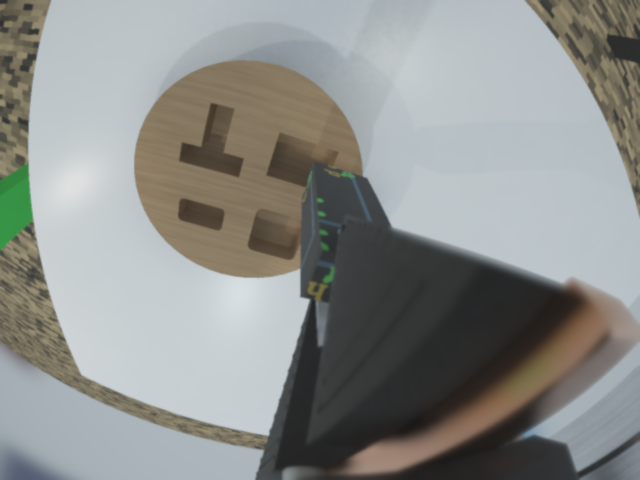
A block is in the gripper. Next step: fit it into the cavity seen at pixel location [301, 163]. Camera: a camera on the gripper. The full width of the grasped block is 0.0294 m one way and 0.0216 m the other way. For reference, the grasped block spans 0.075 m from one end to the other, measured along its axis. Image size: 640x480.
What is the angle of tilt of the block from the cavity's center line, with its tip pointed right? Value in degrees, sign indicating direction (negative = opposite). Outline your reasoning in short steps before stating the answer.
Tip at (334, 187)
30 mm back along its center line: (340, 214)
If it were straight, that would be at (340, 214)
The difference has a component of 0.0 px left
At about 2.28 px/mm, that's 0.0 / 2.28 = 0.0 mm
Its tail end leans asin(0.0 / 30) = 0° that way
=> 0

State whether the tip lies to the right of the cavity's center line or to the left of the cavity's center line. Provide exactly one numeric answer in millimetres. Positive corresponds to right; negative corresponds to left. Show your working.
Tip at (334, 187), cavity at (301, 163)
Gap along the axis ≈ 14.3 mm
Pushed straight in, it lands at (332, 177)
Its miss has a component of 28.6 px right
Scale that way ≈ 1.76 px/mm
Offset = 28.6 / 1.76 = 16.2 mm
=> 16.2

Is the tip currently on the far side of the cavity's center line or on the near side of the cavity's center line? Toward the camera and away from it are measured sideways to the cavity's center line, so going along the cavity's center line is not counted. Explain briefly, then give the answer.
Tip at (334, 187), cavity at (301, 163)
Gap along the axis ≈ 14.3 mm
Pushed straight in, it lands at (332, 177)
Its miss has a component of 17.1 px to the far side
Scale that way ≈ 1.64 px/mm
Offset = 17.1 / 1.64 = 10.4 mm
=> far side

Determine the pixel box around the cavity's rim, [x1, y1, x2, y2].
[265, 132, 338, 192]

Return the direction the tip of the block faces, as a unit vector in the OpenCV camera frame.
[-0.03, -0.58, 0.82]
